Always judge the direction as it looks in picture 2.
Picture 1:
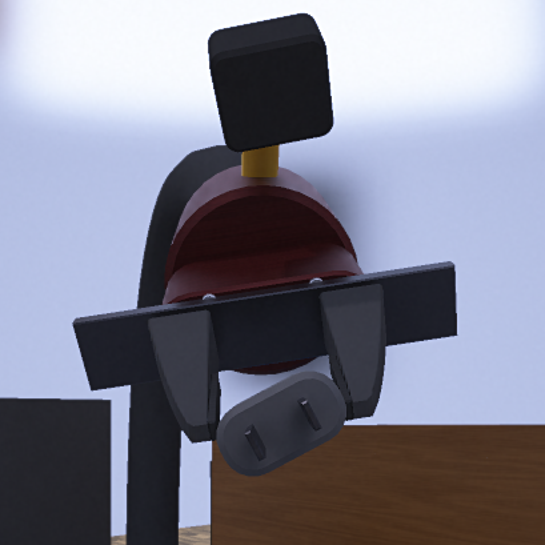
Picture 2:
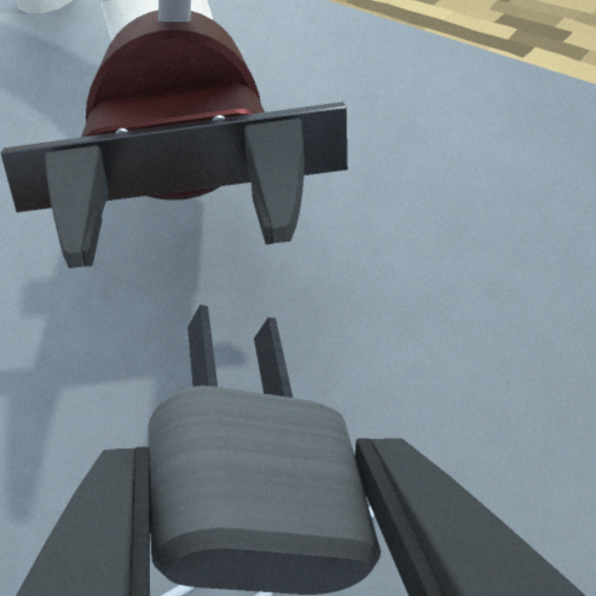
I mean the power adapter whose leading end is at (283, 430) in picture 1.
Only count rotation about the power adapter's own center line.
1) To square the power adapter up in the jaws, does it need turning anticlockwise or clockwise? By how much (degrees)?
Anticlockwise, 19°
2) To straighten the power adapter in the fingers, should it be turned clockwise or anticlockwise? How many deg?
Anticlockwise, 19°
